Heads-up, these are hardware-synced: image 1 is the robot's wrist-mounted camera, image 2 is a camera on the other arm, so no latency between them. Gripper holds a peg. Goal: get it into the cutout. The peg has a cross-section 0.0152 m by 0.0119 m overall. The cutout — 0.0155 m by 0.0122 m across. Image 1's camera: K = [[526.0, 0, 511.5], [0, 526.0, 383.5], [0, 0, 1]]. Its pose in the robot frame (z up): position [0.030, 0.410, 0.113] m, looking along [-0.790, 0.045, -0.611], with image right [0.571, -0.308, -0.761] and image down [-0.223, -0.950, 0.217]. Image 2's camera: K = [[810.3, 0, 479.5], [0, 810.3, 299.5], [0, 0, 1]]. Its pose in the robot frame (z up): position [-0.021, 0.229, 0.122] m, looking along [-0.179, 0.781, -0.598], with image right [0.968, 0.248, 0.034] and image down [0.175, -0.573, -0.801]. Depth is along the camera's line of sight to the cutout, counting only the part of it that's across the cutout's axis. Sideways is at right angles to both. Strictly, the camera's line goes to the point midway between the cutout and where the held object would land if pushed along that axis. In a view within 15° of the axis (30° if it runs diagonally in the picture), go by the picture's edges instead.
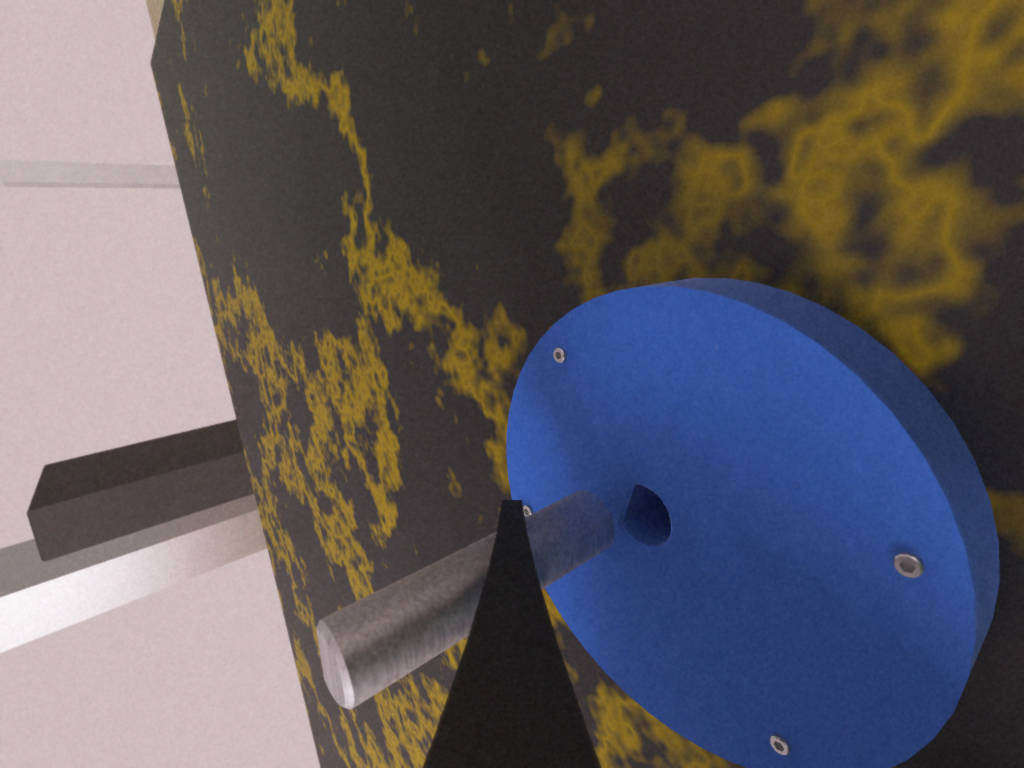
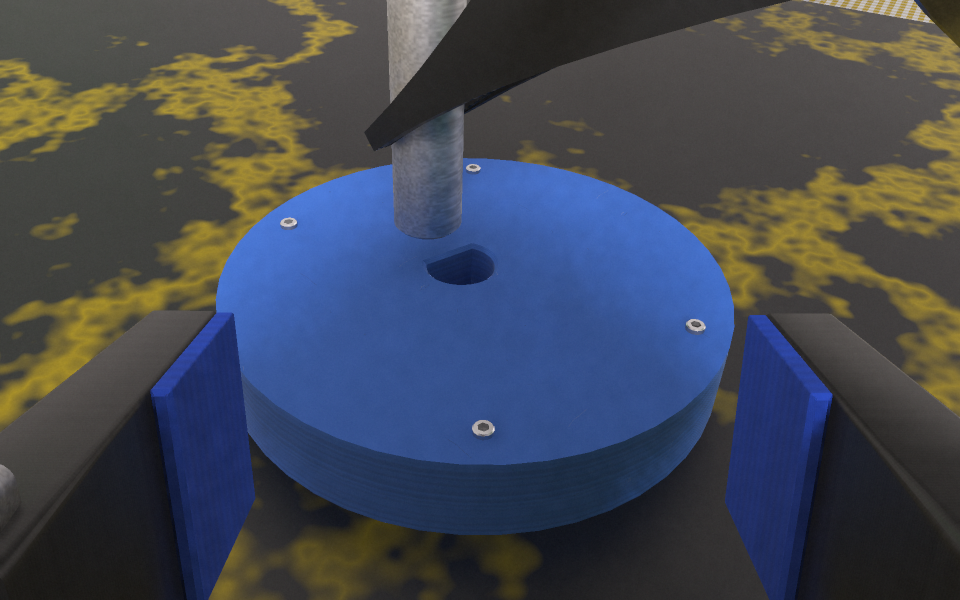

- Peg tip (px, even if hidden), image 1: (593, 518)
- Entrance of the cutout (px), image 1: (640, 516)
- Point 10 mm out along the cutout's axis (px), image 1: (614, 532)
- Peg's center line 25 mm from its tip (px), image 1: (515, 561)
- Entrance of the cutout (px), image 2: (460, 262)
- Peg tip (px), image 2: (427, 223)
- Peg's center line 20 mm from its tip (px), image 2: (427, 142)
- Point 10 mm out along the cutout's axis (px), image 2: (461, 224)
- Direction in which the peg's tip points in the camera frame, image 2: [-0.03, 0.80, 0.60]
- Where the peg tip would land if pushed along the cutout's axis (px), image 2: (427, 250)
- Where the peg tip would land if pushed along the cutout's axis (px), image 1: (611, 507)

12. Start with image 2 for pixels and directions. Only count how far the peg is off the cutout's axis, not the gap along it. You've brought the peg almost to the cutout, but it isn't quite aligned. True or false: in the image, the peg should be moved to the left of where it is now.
False

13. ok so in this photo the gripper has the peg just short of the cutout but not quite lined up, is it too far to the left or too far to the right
too far to the left

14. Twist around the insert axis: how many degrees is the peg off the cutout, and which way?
12°, counterclockwise

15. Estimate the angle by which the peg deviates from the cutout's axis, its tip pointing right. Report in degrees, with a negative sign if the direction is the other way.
0

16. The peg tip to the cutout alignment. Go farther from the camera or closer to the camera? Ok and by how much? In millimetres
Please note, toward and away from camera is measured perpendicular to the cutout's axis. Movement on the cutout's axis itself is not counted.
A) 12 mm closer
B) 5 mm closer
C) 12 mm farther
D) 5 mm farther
B

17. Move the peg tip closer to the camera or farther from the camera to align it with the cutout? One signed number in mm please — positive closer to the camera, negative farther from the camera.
5
